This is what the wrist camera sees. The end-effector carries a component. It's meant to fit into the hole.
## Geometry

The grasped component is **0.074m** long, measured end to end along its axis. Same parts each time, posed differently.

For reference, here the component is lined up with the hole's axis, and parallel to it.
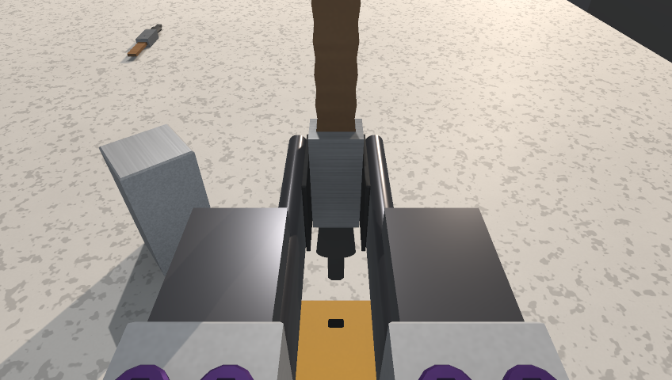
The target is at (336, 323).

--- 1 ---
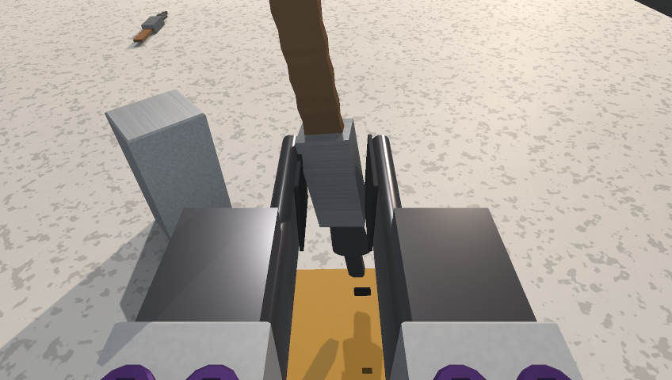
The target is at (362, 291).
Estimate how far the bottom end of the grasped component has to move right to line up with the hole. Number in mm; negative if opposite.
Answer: 1

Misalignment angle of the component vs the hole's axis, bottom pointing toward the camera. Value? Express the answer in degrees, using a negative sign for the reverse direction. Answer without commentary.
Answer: -1

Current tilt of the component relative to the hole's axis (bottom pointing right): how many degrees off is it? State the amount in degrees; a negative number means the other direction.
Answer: 8

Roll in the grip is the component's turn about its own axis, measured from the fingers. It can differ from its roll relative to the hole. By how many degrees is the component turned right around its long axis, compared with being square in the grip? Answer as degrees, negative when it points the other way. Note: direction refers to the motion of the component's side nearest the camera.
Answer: -9

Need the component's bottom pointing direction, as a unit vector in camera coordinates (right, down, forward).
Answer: [0.17, 0.73, 0.66]

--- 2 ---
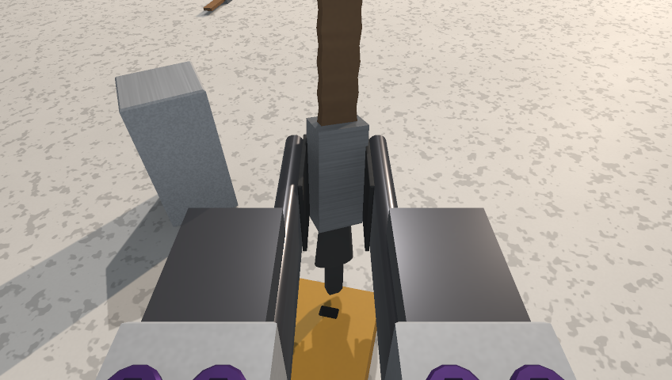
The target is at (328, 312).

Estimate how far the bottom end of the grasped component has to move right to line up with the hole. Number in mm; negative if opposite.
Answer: -2

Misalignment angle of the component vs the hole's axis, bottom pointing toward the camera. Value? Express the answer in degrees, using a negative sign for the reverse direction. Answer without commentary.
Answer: 10

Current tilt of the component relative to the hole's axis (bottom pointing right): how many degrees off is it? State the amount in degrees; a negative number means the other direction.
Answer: -4

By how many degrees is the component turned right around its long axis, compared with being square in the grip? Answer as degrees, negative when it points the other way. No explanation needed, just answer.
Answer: 22

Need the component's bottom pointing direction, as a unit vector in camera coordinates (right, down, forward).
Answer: [-0.02, 0.85, 0.53]

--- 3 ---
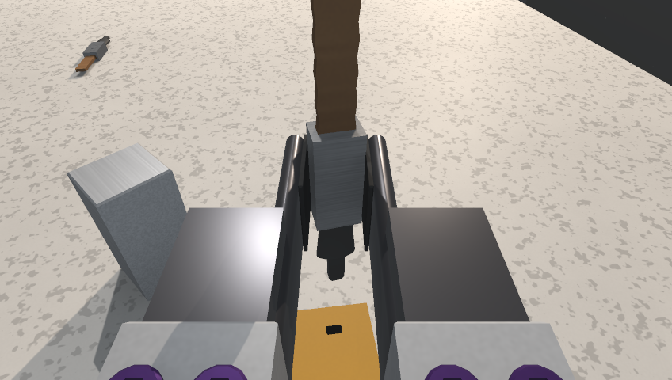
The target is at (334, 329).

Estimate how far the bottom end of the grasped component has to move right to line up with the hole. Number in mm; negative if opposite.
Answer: -1

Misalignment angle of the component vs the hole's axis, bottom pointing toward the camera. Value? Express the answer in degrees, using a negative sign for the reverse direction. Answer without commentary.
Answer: 0

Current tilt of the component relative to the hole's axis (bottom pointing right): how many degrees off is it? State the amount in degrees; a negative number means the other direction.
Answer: 0

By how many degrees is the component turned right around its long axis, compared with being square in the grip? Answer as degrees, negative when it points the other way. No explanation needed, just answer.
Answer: 14

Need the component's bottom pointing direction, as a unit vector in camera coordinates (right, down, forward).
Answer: [0.00, 0.76, 0.65]

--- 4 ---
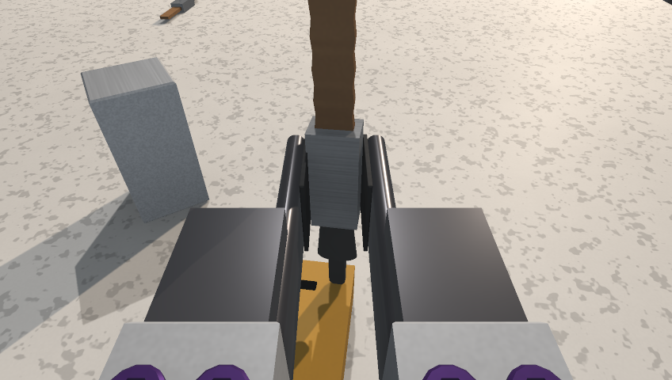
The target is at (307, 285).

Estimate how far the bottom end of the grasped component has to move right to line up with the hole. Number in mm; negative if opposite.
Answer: -8

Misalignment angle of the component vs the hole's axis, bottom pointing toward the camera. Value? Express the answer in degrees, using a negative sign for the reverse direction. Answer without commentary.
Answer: 2

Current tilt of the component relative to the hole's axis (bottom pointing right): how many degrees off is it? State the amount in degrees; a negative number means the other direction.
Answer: 1

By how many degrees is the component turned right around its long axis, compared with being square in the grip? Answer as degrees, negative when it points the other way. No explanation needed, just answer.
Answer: -9

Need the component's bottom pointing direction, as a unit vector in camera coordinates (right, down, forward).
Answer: [0.01, 0.78, 0.62]

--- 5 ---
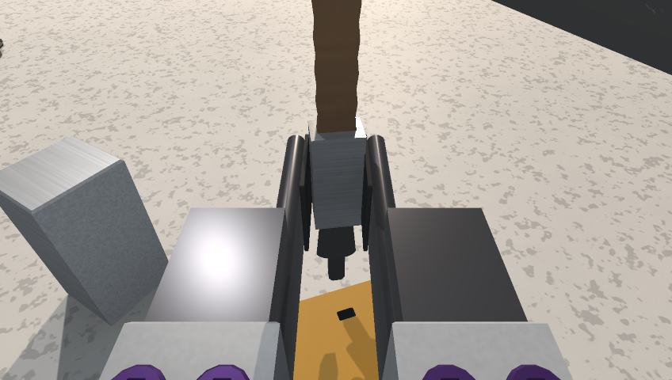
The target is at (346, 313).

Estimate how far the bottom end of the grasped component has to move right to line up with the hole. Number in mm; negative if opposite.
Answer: 3

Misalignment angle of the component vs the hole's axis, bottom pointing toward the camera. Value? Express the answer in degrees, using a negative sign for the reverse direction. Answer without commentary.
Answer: 0

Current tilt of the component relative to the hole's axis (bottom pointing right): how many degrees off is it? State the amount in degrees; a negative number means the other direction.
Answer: 0

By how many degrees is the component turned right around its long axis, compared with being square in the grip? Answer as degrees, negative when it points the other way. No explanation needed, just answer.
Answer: 8

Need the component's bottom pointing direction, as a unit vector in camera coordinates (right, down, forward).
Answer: [0.00, 0.76, 0.65]

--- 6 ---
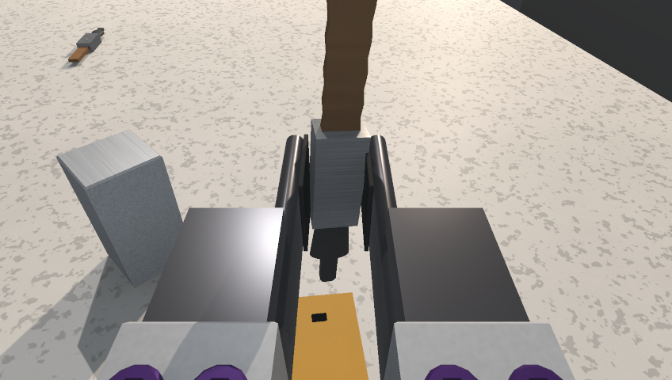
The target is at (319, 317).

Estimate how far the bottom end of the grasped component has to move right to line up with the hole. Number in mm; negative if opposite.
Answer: -2

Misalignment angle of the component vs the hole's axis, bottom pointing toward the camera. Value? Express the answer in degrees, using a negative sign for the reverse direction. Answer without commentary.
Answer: 0

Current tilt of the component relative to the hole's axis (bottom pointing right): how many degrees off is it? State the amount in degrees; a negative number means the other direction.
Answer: -2

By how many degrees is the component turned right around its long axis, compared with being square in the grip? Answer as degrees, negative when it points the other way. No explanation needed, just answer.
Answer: 10

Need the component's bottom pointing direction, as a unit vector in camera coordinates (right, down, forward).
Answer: [-0.07, 0.77, 0.64]

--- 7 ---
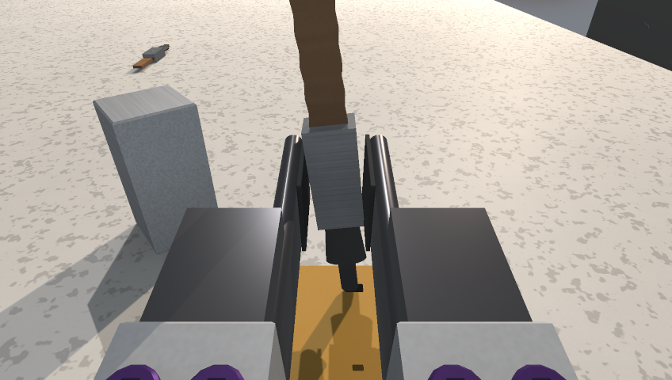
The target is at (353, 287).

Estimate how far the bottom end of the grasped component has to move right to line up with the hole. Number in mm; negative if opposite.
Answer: 1

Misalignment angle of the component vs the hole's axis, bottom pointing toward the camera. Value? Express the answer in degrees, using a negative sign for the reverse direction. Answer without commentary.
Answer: -1

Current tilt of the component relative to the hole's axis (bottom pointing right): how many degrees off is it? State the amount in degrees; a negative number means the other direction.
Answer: 6

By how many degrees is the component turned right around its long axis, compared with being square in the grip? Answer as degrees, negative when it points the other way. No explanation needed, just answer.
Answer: 0

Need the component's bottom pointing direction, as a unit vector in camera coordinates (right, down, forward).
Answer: [0.11, 0.83, 0.55]
